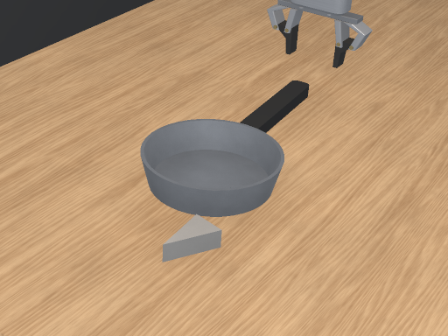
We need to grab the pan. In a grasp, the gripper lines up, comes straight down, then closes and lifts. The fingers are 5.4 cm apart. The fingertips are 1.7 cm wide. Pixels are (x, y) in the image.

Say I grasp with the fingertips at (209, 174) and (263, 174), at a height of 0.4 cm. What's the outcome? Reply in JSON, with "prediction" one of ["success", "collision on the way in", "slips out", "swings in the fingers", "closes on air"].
{"prediction": "collision on the way in"}
